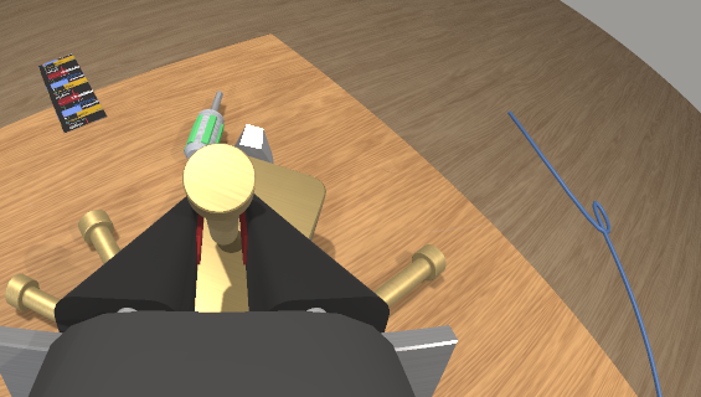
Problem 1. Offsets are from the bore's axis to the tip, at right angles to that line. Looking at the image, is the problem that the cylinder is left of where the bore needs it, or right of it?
It's left of it.
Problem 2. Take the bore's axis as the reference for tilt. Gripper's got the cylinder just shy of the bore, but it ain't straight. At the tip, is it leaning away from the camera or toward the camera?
Away
